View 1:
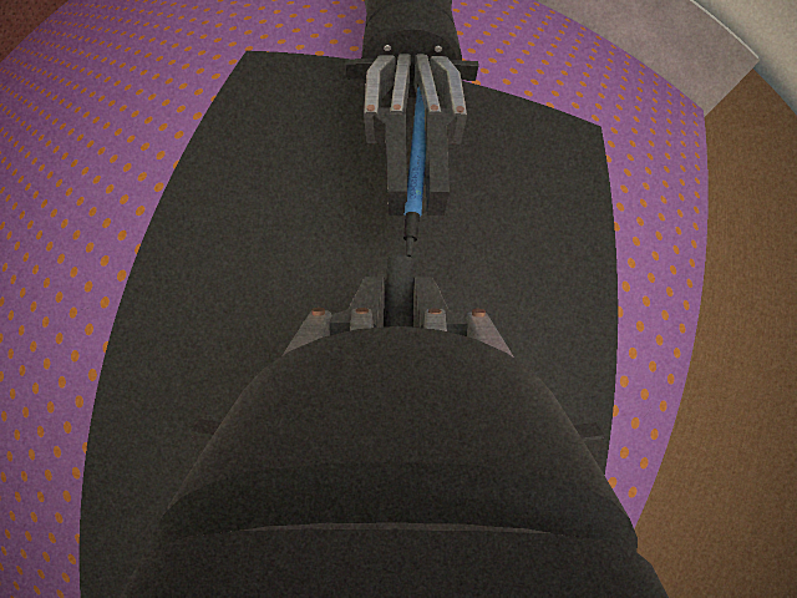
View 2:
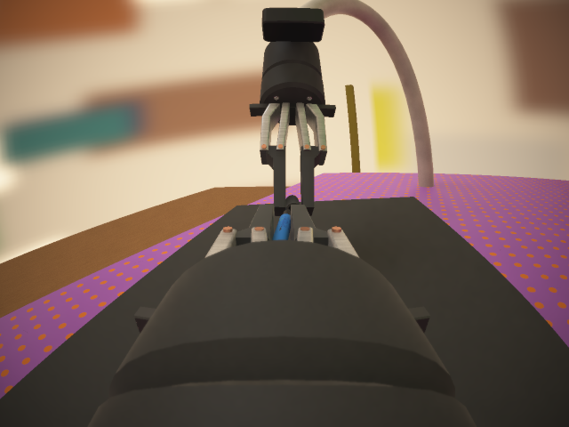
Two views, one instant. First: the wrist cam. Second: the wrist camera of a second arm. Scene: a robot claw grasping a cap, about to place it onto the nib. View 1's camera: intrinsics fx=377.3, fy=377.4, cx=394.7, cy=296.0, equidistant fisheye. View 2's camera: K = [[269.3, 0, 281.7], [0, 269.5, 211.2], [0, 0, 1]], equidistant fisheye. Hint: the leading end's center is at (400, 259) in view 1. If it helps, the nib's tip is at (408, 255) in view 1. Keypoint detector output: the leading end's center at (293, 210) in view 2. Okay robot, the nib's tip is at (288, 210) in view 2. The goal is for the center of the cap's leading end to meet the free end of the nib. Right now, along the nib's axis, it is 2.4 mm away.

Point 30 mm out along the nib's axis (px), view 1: (403, 314)
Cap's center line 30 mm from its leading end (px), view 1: (399, 320)
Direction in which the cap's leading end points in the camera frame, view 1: [0.01, -0.98, 0.21]
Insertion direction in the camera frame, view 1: [0.10, -0.95, 0.30]
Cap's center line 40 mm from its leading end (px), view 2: (292, 202)
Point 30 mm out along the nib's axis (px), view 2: (291, 201)
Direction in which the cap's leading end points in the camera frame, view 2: [-0.01, 0.18, -0.98]
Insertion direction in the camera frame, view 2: [-0.10, 0.27, -0.96]
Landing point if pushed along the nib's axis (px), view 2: (293, 211)
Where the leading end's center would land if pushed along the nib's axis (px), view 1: (400, 254)
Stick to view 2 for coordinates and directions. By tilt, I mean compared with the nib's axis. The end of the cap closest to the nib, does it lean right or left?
It leans right.
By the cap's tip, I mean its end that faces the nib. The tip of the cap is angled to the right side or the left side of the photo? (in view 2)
It is angled to the right side.
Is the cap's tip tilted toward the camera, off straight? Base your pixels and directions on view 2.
Yes.
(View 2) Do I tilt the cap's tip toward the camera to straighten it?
No.
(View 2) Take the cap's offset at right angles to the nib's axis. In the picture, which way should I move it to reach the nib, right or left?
left
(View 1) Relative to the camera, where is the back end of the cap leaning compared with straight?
Away from the camera
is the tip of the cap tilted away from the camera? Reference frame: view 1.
no
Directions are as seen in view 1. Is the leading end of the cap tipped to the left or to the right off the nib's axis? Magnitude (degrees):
Left, 5 degrees
